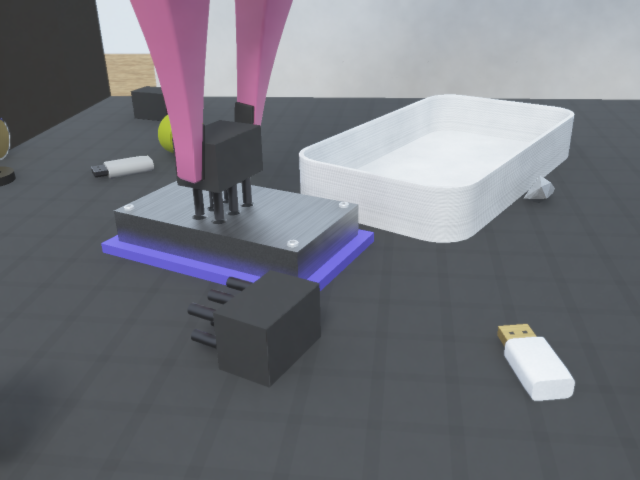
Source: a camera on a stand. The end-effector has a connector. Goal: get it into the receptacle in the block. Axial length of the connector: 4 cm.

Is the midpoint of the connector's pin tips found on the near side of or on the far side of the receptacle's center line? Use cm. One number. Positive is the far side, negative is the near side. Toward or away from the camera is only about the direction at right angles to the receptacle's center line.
-0.02
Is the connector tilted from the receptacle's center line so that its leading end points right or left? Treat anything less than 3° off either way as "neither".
neither
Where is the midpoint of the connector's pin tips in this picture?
(224, 207)
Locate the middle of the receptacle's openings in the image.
(223, 210)
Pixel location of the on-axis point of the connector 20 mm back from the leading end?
(220, 170)
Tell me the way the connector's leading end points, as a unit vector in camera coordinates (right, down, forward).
[0.02, 0.91, 0.42]
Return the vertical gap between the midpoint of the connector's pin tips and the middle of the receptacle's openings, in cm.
0.15 cm
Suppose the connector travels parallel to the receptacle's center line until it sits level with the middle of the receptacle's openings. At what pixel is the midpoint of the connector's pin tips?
(224, 210)
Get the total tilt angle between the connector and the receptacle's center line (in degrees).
0°
